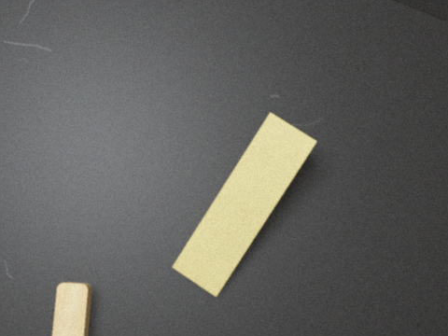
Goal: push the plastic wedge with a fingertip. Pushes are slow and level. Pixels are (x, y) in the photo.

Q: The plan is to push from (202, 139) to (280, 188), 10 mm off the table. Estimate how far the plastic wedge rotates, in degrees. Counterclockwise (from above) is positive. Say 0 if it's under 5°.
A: -35
